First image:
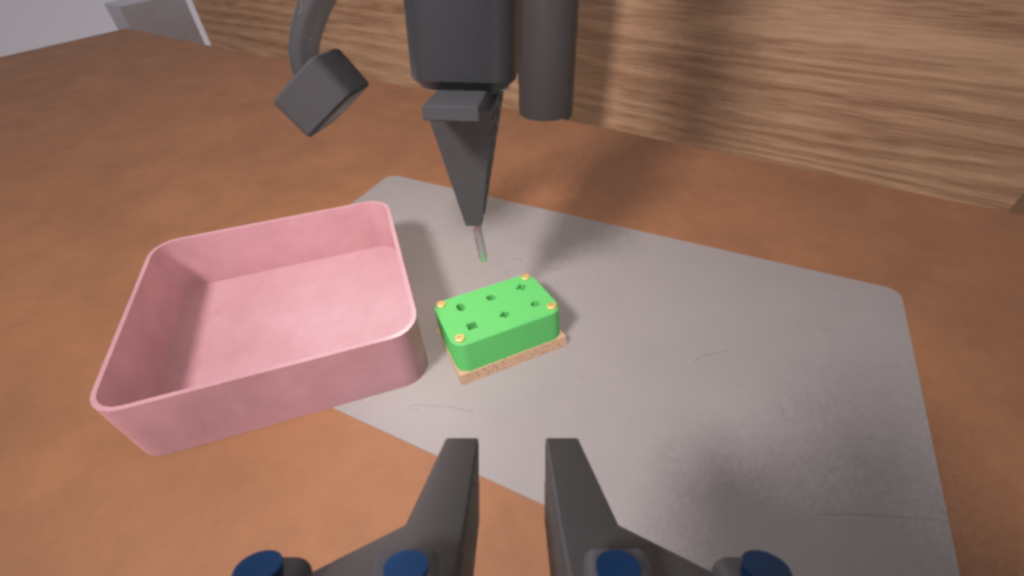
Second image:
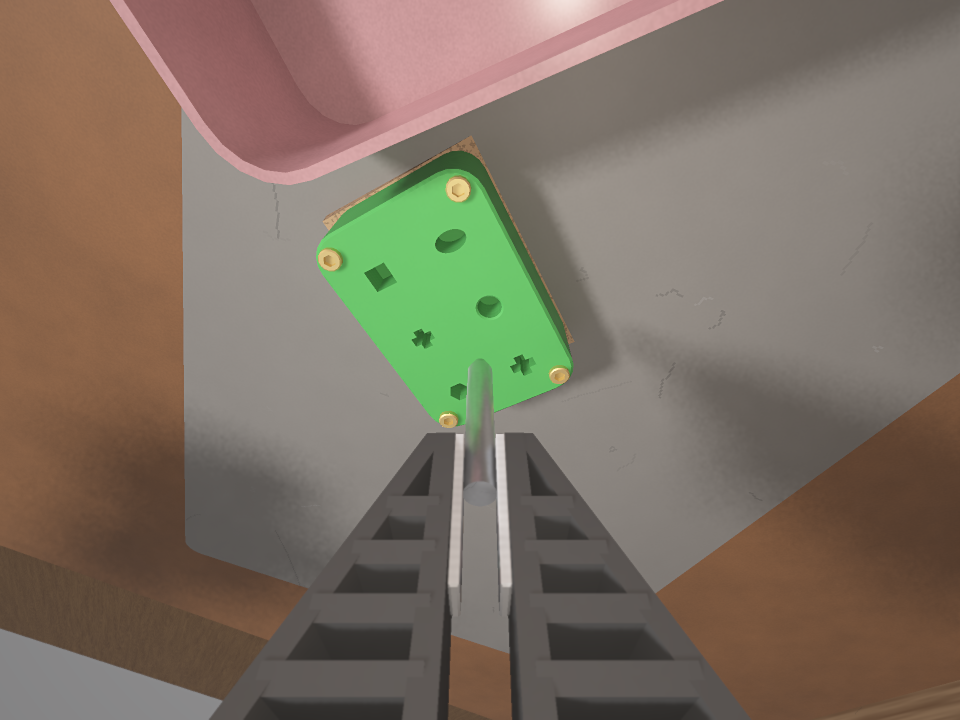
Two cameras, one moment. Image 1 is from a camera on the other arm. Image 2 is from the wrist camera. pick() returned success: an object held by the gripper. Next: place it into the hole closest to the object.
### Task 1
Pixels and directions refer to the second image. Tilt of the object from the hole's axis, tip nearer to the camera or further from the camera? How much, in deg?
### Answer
further, 3.4°
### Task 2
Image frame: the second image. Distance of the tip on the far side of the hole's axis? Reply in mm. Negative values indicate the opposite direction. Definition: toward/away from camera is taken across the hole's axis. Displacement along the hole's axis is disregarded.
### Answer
-1
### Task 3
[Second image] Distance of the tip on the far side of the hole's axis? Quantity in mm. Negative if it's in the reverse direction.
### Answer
-1
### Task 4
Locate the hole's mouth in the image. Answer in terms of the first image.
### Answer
[491, 296]
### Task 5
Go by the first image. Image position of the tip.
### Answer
[484, 261]
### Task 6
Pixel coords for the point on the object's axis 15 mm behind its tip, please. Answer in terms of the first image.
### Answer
[479, 240]
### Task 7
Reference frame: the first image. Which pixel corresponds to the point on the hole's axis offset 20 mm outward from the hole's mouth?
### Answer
[488, 272]
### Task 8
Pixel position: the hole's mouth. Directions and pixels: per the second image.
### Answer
[489, 308]
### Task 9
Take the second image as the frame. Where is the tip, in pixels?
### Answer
[480, 364]
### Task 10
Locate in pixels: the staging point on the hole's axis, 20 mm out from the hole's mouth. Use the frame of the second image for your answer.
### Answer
[489, 345]
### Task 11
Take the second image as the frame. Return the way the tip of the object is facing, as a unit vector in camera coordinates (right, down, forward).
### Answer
[0.00, -0.50, 0.86]
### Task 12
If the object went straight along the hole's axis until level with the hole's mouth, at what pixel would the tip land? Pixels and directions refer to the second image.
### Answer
[481, 304]
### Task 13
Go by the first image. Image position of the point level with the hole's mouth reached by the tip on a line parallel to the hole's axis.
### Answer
[489, 299]
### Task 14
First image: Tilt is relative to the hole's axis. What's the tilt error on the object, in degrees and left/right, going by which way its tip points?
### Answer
3.2° right
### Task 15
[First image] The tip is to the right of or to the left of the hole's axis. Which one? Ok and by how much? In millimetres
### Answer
left, 2 mm
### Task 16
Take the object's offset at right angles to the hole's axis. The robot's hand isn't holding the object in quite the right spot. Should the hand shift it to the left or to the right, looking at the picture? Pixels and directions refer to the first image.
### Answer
It should shift it to the right.
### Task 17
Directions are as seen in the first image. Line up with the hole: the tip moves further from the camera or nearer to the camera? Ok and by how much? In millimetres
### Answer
further, 2 mm
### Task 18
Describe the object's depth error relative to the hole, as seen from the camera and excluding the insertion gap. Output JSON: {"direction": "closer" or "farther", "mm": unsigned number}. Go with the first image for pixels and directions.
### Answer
{"direction": "closer", "mm": 2}
